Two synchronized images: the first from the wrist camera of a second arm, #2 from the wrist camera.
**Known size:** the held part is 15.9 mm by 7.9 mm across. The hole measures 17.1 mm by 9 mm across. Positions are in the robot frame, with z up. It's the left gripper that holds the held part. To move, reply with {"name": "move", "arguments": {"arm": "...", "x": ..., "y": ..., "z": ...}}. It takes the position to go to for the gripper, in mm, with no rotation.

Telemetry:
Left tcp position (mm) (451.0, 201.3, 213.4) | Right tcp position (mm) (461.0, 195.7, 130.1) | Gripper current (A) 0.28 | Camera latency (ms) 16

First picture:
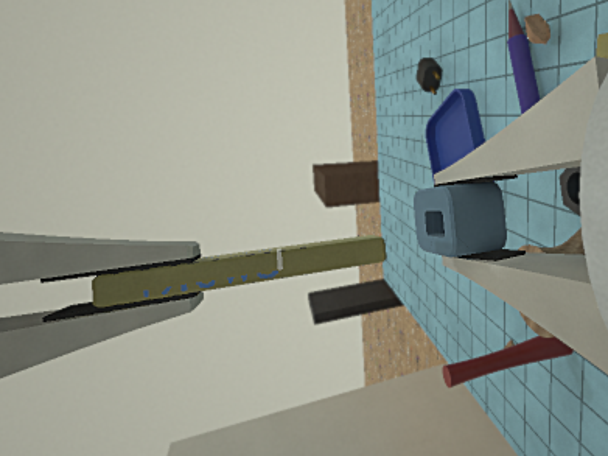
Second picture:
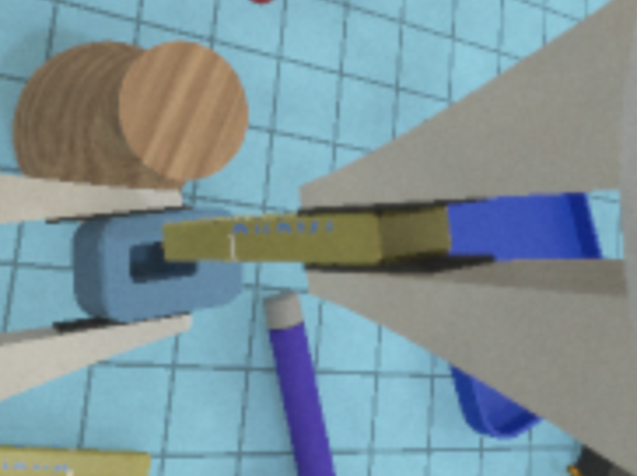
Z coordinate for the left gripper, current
213.4
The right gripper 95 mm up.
{"name": "move", "arguments": {"arm": "right", "x": 461.0, "y": 195.7, "z": 225.1}}
